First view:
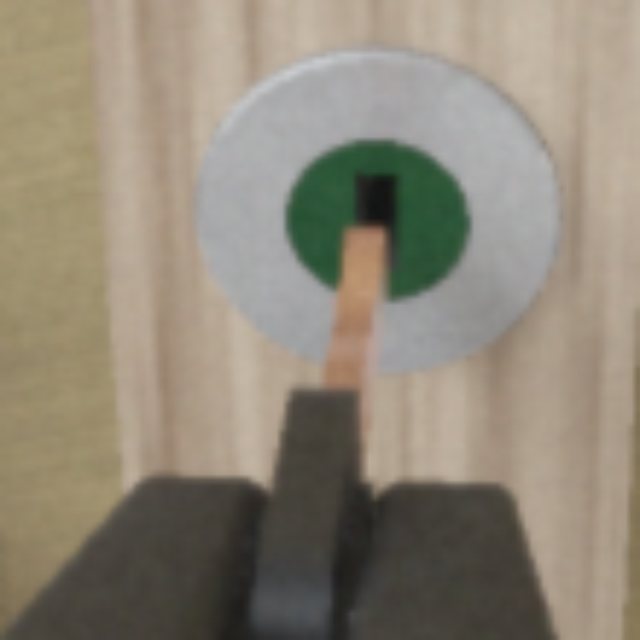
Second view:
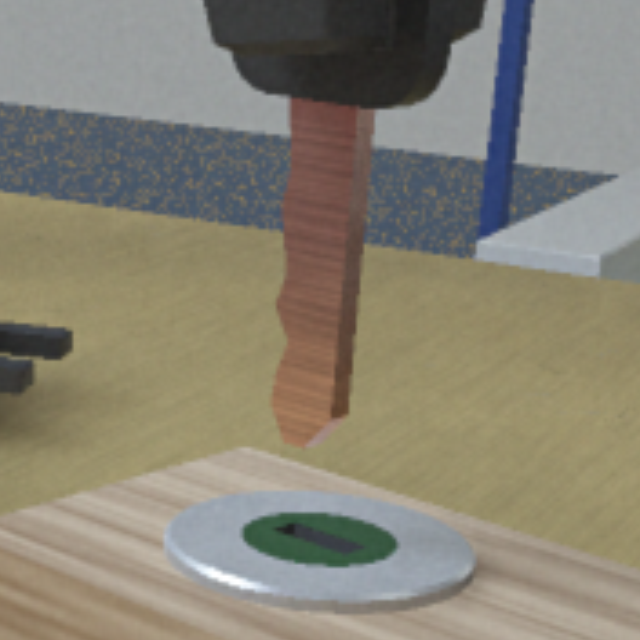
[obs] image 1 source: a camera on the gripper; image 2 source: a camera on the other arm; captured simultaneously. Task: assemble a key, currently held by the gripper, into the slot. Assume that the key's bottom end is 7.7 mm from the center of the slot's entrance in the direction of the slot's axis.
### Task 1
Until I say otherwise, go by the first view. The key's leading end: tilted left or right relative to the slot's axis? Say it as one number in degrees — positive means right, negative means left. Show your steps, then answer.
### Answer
Leading end at [369, 244]
30 mm back along its center line: [328, 529]
If it were straight, that would be at [328, 529]
The difference has a component of 0.0 px left
At about 19.24 px/mm, that's 0.0 / 19.24 = 0.0 mm
Its back end leans asin(0.0 / 30) = 0° that way
Final answer: 0
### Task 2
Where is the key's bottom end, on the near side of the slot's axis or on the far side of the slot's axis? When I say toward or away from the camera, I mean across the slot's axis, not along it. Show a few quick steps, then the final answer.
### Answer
The first view: leading end at [369, 244], slot at [377, 222]
The second view: leading end at [302, 443], slot at [319, 538]
Let g be the gap along the axis, d the offset away from the first view's camera, and s the offset to the right in the first view
s ≈ -0.3 mm
In the first view it looks 1.5 mm out along the axis: 0.49 g + 0.87 d = 1.5
In the second view it looks 7.8 mm out along the axis: 0.94 g - 0.24 d + 0.24 s = 7.8
Solving: g = 7.7 mm, d = -2.6 mm
Final answer: near side
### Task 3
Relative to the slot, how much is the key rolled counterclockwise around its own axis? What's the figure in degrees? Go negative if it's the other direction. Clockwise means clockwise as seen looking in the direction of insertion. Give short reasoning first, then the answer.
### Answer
Across its leading end, its midline runs from [352, 243] to [387, 244]
Matched to the slot, that would run from [352, 243] to [387, 244]
So it's rolled about 0°
Final answer: 0
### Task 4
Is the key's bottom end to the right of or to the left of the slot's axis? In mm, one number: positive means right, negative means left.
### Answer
-0.3
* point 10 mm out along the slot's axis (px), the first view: [367, 296]
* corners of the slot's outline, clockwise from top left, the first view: [355, 172], [398, 173], [399, 270], [357, 269]
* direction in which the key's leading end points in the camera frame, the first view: [0.03, -0.41, 0.91]
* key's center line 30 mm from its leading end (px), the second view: [333, 73]
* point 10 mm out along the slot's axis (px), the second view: [329, 423]
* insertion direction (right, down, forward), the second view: [-0.04, 0.94, 0.34]
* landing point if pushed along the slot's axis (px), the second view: [295, 530]
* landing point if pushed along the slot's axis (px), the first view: [377, 189]
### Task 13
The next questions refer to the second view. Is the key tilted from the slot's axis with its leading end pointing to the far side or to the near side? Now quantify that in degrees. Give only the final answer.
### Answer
0°
